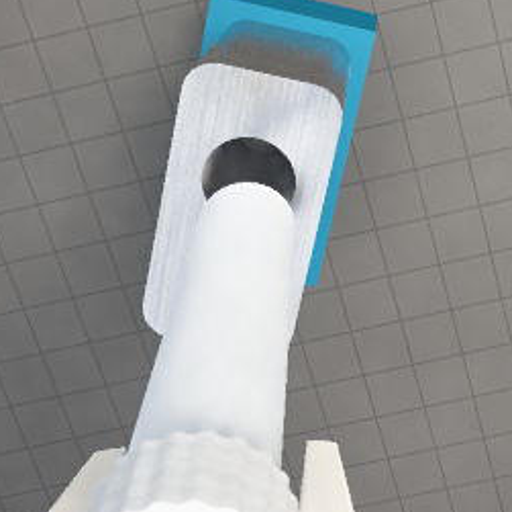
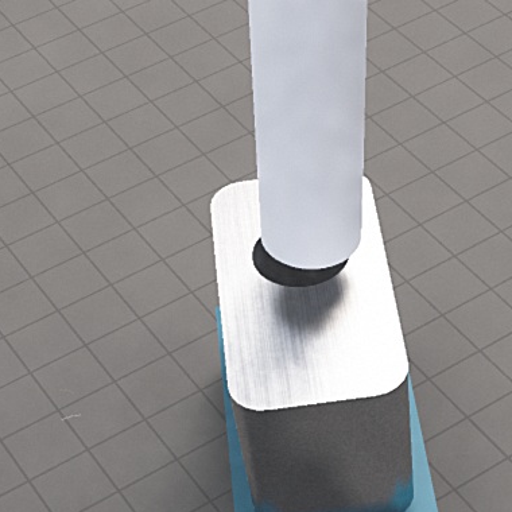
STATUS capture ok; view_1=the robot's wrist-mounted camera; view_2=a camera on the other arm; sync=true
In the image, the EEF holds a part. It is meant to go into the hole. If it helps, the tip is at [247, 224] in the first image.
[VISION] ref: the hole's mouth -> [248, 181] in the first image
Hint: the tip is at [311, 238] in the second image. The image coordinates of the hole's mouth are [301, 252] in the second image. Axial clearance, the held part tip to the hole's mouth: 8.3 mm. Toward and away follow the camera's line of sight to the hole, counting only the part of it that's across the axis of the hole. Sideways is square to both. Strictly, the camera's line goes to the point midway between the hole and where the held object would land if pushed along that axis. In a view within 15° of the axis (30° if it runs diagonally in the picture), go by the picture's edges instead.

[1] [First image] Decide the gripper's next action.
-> Swing the part's tail end 4° to the left, pivoting on its tip. Move the part 3.0 mm to the left and 5.3 mm toward the viewer. Then guide it straight in.
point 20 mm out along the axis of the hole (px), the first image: [231, 224]
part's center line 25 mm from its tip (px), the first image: [235, 289]
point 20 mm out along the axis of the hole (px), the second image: [291, 174]
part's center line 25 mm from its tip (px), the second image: [309, 132]
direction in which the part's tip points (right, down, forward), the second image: [-0.04, 0.62, 0.79]
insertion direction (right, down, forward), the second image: [0.04, 0.59, 0.80]
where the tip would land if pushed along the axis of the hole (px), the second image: [315, 269]
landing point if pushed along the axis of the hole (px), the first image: [253, 207]
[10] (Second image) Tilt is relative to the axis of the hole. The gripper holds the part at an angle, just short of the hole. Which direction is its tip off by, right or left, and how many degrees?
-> Left, 5 degrees
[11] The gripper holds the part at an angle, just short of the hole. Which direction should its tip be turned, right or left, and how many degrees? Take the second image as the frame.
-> Right, 5 degrees
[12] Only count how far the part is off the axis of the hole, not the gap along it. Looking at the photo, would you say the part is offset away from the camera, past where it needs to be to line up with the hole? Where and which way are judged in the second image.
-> No
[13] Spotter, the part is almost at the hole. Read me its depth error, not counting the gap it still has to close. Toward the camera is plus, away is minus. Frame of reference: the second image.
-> +5.6 mm
